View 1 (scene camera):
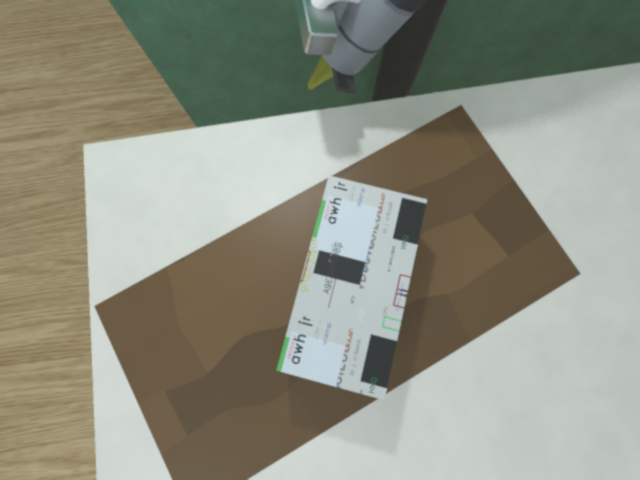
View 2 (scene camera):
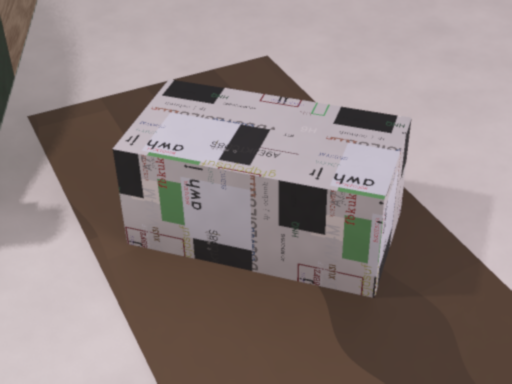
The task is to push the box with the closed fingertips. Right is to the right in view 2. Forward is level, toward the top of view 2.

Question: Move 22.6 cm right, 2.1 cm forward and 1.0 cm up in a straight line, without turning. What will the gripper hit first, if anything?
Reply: The box
